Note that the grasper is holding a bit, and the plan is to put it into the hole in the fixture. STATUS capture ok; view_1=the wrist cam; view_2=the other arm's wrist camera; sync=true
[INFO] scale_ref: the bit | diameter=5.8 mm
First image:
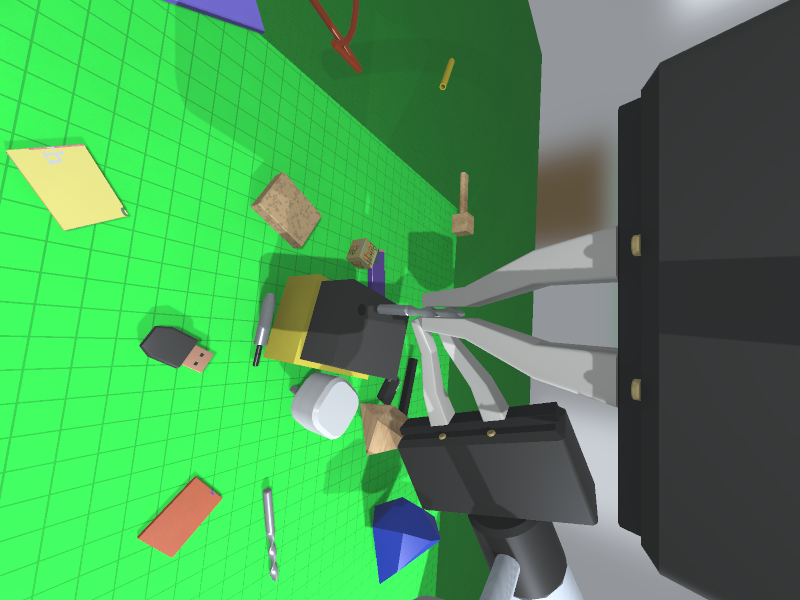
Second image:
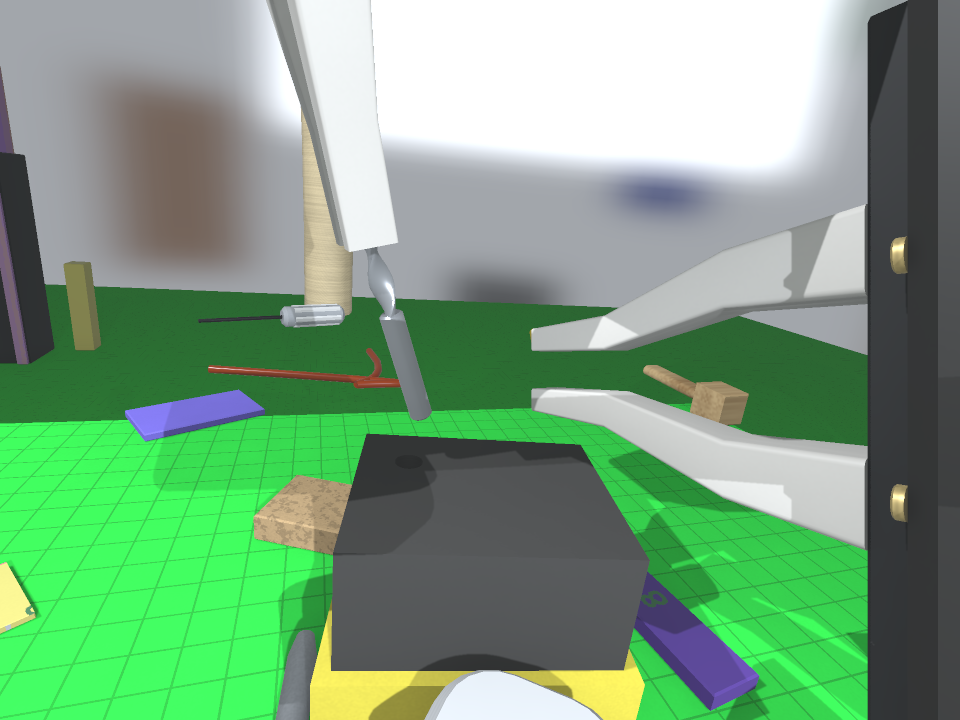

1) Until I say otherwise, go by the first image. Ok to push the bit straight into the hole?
Not yet. Tilt the bit's rear end 19° away from the camera, pivoting on its leading end. Shift the bit 0.6 mm down in the image and 2.8 mm towards the camera. Then push it straight in.
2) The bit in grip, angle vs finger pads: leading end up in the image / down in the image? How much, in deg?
Up, 1°
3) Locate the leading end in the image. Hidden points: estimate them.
(380, 309)
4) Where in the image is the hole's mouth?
(362, 309)
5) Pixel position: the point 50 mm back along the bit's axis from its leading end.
(436, 311)
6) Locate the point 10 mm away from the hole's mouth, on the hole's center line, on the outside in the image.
(374, 310)
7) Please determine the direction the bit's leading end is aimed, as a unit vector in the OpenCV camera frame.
[-0.55, -0.02, 0.84]
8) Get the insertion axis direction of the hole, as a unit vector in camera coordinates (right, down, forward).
[-0.80, -0.01, 0.61]
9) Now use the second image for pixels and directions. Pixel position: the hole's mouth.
(408, 461)
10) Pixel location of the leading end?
(421, 415)
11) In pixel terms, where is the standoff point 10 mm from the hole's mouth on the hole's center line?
(411, 427)
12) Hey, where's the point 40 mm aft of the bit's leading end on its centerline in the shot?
(377, 269)
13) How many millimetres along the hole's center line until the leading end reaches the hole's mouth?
12.8 mm
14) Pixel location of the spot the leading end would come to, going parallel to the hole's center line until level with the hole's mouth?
(418, 459)
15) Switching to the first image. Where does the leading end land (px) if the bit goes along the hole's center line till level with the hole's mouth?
(365, 308)
